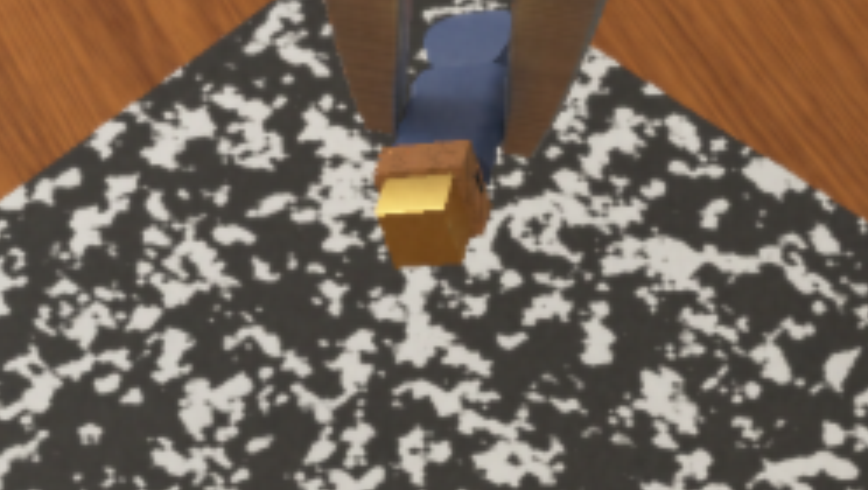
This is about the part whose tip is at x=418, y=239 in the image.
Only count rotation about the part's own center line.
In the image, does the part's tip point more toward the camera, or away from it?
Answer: Toward
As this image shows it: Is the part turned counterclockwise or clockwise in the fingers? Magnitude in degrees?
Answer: 18° counterclockwise
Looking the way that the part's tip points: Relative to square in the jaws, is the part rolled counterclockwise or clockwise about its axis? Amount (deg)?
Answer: 18° clockwise
